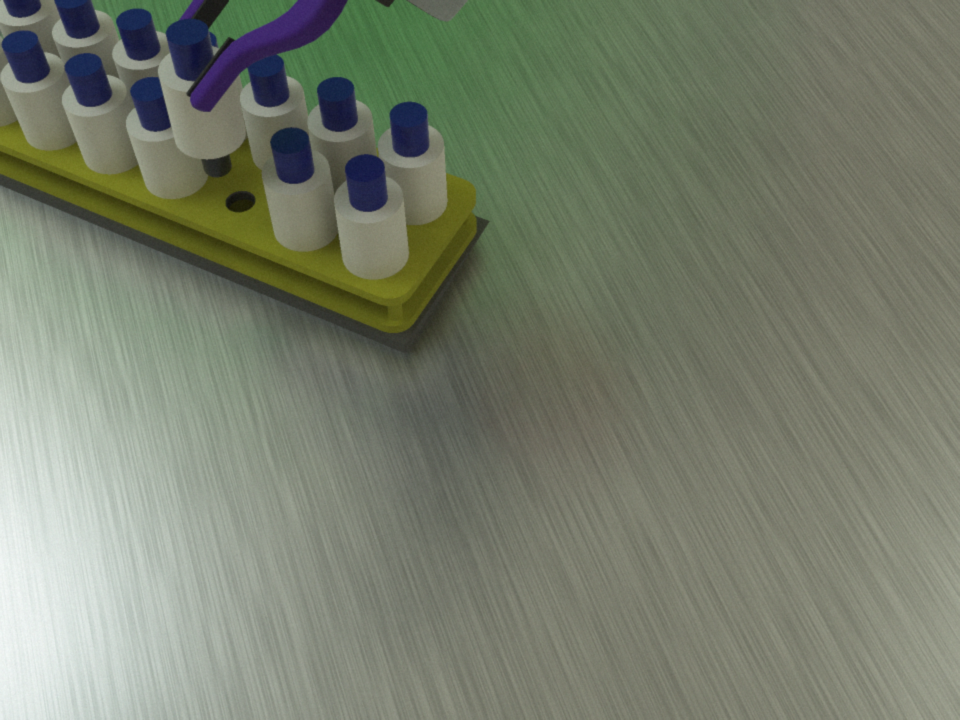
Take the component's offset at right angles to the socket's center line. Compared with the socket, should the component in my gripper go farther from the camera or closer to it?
It should go farther from the camera.
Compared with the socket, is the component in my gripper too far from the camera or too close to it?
It's too close to the camera.
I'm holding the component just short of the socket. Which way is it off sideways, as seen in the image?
Left.
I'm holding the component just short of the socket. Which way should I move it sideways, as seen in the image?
Right.
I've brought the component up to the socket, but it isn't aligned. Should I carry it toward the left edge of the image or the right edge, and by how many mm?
The right edge, 4.5 mm
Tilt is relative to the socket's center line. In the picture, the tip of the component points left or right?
left
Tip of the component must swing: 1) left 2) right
2
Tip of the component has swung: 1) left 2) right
1
